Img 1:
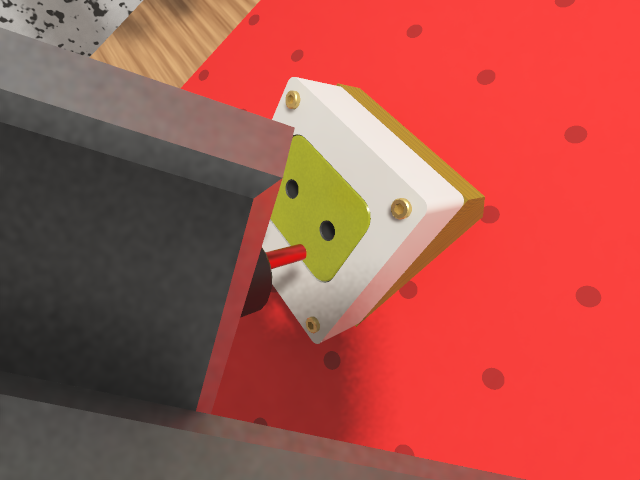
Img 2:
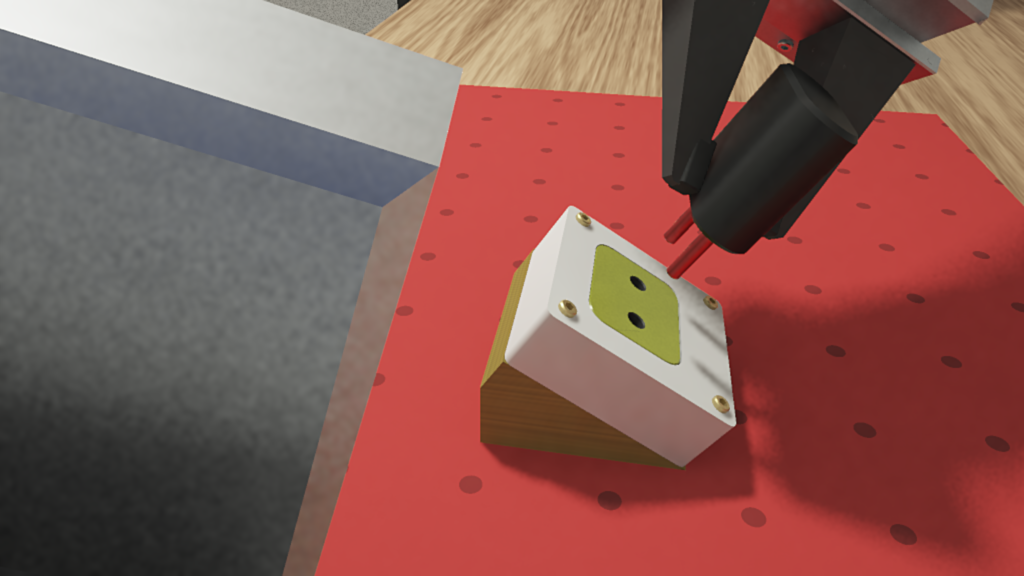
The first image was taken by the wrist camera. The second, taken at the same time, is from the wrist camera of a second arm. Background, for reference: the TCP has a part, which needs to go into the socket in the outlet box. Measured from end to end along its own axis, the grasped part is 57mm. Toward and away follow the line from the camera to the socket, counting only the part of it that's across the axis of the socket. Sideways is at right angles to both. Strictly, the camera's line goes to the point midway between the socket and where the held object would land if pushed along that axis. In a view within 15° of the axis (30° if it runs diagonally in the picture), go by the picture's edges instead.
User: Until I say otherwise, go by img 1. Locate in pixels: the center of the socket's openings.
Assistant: (309,209)
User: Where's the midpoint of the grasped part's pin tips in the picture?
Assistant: (281,227)
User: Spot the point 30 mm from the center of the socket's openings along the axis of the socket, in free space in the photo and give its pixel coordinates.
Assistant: (224,220)
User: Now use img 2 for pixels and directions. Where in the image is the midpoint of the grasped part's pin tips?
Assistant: (669,256)
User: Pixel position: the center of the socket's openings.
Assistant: (637,301)
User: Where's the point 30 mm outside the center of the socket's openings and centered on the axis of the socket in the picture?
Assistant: (705,229)
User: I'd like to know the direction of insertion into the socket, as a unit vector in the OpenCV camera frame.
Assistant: [-0.52, 0.65, 0.55]
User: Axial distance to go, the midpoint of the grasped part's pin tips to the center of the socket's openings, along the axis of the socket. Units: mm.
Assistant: 15.0 mm
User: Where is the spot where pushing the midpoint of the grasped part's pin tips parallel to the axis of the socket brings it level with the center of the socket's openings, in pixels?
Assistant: (637,290)
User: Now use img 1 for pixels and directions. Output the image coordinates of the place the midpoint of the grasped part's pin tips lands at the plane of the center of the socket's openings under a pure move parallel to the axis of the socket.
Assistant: (319,221)
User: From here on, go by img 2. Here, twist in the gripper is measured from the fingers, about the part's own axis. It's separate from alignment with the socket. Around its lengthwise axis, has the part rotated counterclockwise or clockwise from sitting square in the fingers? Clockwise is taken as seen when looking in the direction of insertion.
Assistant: clockwise
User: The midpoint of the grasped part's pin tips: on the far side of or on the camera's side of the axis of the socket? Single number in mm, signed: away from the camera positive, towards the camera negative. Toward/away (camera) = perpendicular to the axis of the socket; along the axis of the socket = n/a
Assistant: 5.0
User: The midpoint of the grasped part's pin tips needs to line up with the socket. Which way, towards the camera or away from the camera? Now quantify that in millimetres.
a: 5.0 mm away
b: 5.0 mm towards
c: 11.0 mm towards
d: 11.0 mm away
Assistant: b
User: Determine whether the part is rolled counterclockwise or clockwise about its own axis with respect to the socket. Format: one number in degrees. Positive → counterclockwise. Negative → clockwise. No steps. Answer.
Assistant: 2
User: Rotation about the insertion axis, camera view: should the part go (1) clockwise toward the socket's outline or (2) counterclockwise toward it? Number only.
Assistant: 1
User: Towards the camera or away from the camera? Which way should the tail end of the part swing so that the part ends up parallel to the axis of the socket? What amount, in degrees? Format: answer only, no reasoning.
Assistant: 1° towards
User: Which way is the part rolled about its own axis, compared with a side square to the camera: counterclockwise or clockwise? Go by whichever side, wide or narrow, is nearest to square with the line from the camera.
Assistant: counterclockwise
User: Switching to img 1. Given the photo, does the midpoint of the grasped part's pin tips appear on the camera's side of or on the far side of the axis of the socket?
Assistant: camera's side
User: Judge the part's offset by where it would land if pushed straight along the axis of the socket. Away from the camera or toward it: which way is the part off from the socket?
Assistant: toward
